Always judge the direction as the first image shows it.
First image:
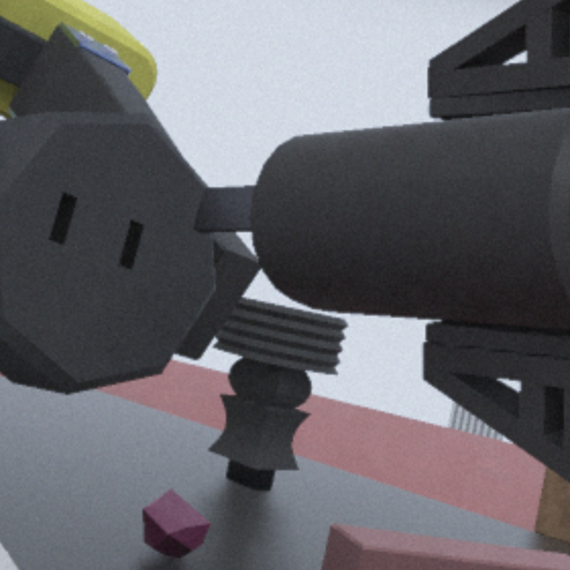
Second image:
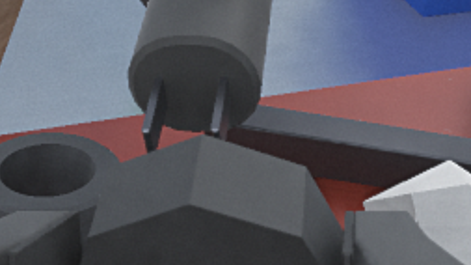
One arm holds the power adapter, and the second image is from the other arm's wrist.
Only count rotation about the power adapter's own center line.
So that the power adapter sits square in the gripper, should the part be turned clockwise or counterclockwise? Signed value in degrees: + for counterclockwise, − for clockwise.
19

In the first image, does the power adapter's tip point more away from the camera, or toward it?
away
